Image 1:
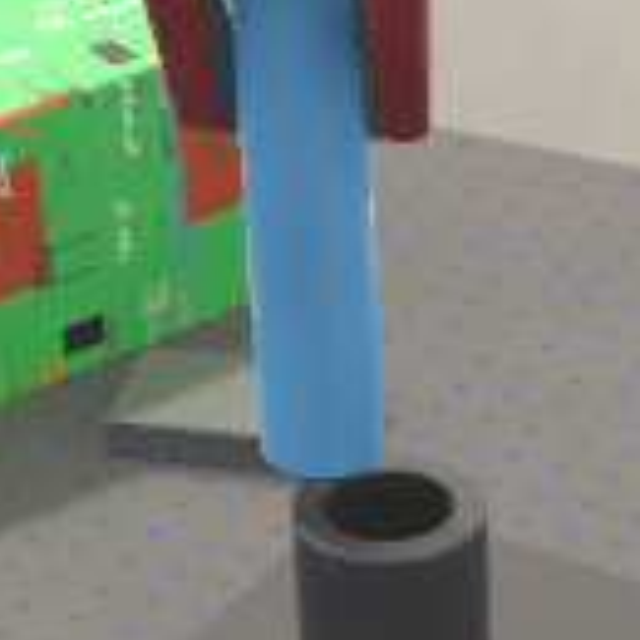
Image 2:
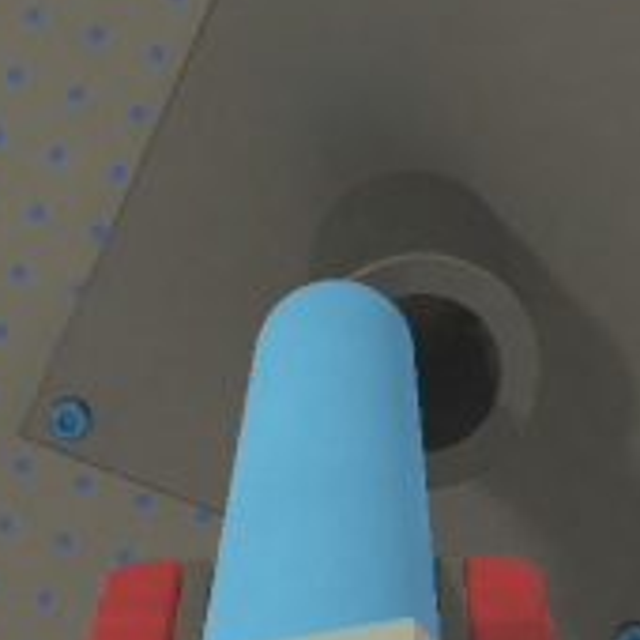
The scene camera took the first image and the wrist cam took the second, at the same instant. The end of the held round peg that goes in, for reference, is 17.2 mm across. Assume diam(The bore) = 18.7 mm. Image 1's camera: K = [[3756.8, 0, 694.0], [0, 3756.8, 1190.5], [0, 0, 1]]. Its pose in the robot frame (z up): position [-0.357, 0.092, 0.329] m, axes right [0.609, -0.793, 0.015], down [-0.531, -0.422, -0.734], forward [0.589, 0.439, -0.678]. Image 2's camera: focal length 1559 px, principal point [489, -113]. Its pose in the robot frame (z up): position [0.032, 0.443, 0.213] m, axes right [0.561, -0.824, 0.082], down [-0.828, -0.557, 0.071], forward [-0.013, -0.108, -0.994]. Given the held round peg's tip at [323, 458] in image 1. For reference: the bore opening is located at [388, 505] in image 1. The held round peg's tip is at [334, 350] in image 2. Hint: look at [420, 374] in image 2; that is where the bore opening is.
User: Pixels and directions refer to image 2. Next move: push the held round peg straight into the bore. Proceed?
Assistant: Not yet. Move the held round peg 9 mm right and 5 mm away from the camera. Then push it straight in.
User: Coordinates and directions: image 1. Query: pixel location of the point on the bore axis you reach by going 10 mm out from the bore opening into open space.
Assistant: [385, 443]
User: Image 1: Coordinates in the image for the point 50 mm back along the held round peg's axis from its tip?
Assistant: [304, 130]
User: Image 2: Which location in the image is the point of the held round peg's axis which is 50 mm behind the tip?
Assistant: [324, 584]
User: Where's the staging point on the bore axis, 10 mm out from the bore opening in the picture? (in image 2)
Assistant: [423, 409]
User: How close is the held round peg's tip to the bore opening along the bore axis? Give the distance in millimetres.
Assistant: 4 mm
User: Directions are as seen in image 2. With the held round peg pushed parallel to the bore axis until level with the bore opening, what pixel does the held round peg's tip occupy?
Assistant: [335, 336]
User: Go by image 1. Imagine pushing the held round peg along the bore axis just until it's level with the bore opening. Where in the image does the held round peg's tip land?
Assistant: [325, 484]
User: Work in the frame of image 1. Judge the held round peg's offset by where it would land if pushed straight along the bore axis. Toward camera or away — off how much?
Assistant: 6 mm away from the camera.
